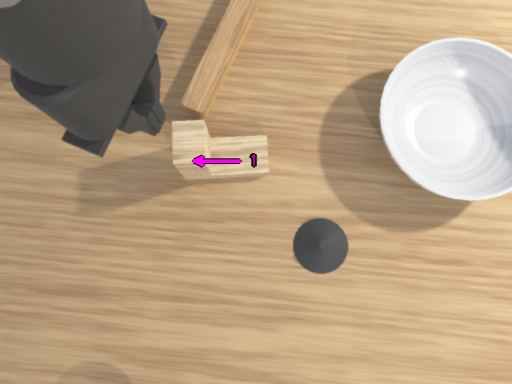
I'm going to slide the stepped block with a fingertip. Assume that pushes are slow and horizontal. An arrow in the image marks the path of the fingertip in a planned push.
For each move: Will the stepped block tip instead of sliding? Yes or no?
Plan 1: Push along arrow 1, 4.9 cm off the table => No
